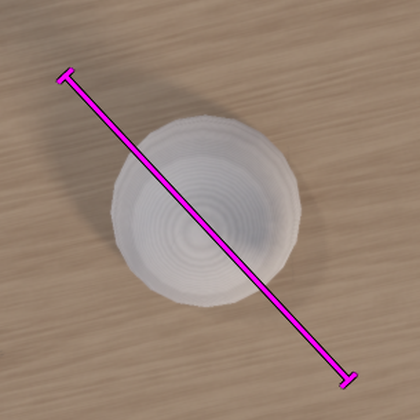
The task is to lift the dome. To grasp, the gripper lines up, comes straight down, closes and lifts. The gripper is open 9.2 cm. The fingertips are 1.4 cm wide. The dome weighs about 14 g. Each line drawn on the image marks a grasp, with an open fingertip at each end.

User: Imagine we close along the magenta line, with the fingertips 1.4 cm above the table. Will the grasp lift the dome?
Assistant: No
